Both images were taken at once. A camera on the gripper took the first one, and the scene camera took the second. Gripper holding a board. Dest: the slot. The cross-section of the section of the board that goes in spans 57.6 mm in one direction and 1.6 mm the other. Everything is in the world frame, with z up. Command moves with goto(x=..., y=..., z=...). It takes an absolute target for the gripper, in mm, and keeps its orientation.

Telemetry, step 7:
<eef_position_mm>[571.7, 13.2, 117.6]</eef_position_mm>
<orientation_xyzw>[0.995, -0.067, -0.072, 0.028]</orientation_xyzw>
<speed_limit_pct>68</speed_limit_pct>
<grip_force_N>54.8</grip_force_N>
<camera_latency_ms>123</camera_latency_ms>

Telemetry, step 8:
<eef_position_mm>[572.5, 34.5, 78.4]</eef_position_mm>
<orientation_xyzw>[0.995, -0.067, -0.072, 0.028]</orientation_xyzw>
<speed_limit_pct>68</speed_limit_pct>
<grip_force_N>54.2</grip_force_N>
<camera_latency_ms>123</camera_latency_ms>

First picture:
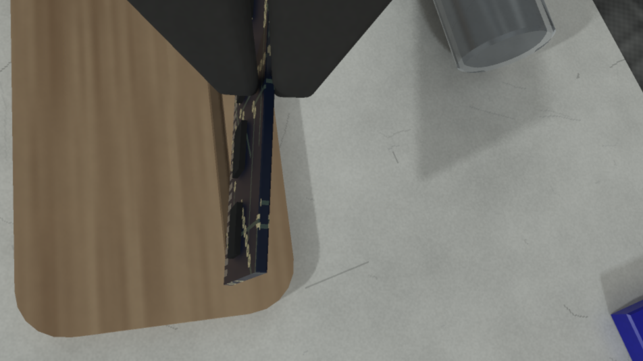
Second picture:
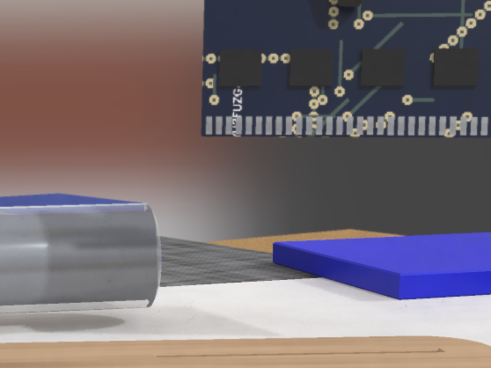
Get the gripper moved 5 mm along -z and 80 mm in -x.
goto(x=492.5, y=34.5, z=73.4)
